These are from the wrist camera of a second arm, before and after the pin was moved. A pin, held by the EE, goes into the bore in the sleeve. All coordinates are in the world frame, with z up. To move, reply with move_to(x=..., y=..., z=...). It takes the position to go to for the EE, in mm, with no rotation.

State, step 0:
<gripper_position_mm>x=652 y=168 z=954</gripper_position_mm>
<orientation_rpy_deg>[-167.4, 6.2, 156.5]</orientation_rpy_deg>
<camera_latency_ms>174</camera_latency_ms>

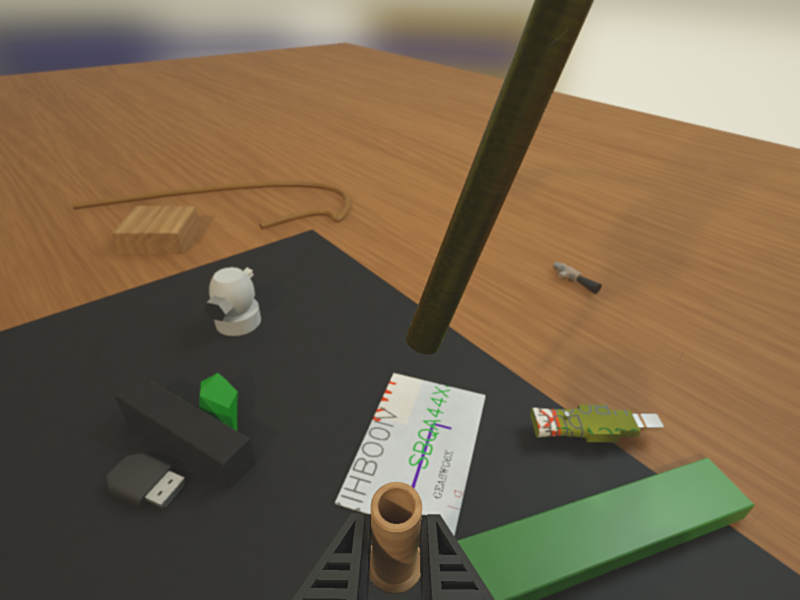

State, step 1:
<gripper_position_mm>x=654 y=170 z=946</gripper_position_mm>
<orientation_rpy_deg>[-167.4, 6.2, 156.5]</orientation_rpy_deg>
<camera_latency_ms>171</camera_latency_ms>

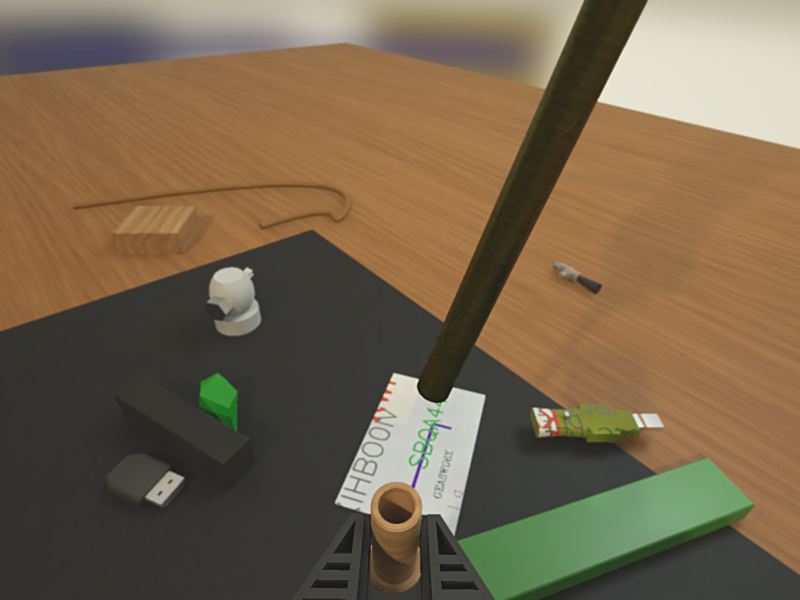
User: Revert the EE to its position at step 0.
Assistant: move_to(x=652, y=168, z=954)
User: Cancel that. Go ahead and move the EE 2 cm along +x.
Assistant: move_to(x=674, y=170, z=946)
